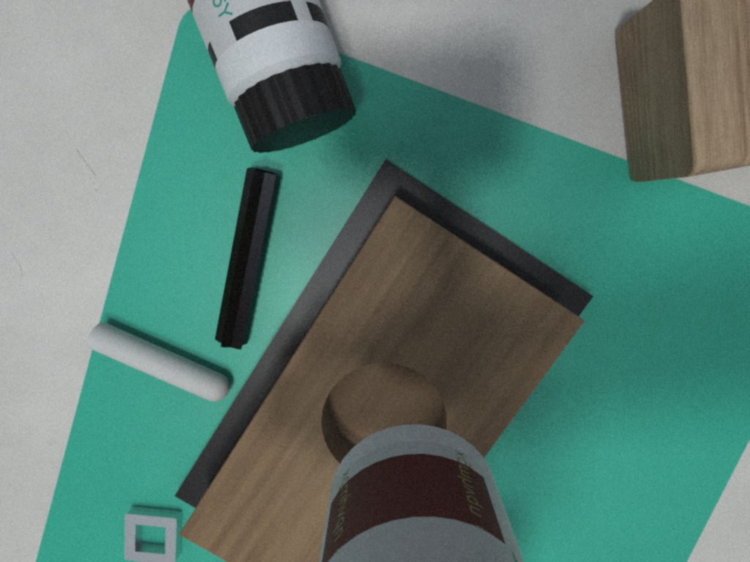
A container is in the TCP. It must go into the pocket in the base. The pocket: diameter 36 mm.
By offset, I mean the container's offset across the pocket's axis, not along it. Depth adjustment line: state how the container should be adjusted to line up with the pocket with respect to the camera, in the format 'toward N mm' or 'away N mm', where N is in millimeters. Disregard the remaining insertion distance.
away 3.5 mm
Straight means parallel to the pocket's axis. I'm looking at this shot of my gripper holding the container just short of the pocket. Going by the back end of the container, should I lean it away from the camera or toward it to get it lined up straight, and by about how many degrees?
Toward the camera, 4°
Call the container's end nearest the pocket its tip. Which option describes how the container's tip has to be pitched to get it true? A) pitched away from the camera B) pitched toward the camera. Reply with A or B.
A
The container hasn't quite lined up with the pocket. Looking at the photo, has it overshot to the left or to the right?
It has overshot to the right.
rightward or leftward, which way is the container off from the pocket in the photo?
rightward
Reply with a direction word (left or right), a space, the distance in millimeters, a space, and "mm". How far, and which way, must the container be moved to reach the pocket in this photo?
left 6.3 mm
